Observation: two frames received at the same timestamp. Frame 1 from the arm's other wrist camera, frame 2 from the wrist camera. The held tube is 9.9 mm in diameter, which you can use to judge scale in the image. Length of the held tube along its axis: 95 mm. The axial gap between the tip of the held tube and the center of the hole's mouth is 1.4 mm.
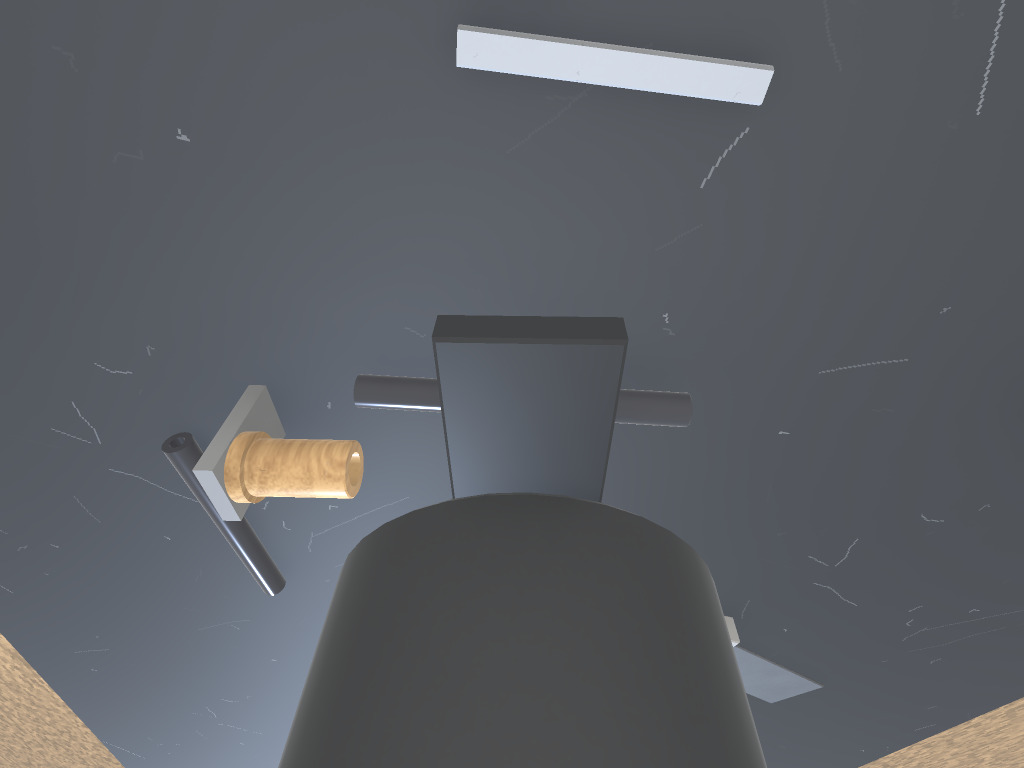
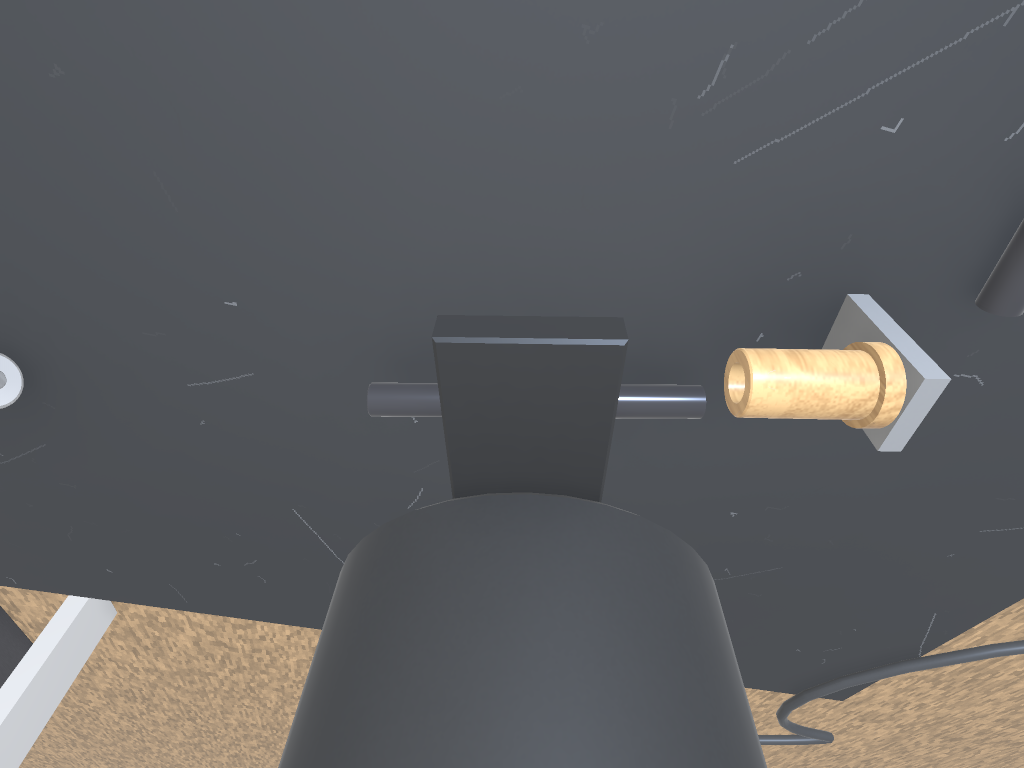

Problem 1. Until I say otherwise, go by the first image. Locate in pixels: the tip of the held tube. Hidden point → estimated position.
(359, 390)
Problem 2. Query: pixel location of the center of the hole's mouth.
(354, 469)
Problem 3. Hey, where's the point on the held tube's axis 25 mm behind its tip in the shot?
(443, 395)
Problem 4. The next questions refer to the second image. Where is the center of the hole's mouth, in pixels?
(736, 382)
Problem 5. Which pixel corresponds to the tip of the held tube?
(699, 401)
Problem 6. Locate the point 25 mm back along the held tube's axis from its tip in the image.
(613, 401)
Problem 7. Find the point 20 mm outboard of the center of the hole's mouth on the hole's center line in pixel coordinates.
(654, 381)
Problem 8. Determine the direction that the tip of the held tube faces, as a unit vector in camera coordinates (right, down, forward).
[1.00, 0.01, 0.01]
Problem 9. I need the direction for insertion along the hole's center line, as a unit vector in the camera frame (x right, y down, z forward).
[1.00, 0.02, -0.03]
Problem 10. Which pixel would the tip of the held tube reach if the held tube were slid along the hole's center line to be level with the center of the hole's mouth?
(704, 401)
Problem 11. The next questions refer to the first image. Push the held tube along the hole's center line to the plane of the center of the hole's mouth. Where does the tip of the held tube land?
(354, 390)
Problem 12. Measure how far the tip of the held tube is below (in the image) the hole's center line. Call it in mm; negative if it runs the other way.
-23
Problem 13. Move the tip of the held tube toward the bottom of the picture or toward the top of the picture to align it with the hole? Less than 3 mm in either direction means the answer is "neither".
Down
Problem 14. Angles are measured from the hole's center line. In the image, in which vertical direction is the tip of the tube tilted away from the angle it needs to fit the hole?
Up
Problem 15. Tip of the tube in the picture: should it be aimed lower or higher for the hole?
lower
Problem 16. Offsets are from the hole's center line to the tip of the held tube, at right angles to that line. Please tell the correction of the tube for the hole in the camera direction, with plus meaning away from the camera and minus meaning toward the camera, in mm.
+4 mm
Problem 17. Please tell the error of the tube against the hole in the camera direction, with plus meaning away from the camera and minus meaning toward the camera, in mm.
-4 mm
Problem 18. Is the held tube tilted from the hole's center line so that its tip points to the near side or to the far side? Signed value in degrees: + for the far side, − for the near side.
1
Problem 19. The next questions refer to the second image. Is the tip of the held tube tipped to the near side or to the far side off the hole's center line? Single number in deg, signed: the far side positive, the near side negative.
2
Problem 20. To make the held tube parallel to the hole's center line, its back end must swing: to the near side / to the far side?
Far side
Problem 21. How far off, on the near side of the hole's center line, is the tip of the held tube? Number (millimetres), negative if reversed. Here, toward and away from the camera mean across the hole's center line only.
-23
